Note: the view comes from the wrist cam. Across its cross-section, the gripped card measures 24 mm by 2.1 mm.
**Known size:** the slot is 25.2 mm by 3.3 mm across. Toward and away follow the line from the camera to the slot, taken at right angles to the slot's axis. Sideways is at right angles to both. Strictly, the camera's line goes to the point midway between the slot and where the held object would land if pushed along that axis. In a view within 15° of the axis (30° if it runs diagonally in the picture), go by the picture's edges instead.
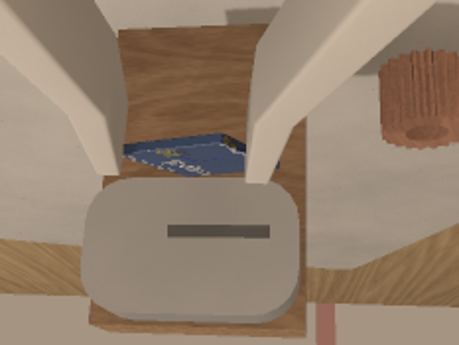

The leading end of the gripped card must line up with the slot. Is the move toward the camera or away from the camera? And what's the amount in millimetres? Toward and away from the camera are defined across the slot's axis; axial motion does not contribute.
toward, 10.5 mm
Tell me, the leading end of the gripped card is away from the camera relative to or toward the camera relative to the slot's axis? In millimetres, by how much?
away, 10.5 mm
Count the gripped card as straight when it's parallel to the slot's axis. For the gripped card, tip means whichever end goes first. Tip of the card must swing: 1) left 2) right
1
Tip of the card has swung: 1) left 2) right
2
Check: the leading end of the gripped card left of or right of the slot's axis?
right
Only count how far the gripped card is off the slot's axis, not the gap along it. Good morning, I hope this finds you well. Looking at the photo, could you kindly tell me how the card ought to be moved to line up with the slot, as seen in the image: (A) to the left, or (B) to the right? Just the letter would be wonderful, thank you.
A
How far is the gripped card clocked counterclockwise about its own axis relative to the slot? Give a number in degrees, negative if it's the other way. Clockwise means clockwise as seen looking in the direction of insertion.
0
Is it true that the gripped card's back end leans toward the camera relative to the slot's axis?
yes
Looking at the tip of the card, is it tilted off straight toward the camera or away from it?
Away
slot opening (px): [217, 231]
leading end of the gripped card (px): [232, 168]
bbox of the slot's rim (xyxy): [167, 224, 269, 238]
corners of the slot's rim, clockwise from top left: [167, 224], [269, 225], [269, 238], [167, 237]
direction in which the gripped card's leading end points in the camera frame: [0.43, 0.15, 0.89]
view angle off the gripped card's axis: 26°
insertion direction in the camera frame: [0.15, 0.33, 0.93]
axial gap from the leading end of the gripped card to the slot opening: 7.9 mm
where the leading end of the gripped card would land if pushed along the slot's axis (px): [236, 179]
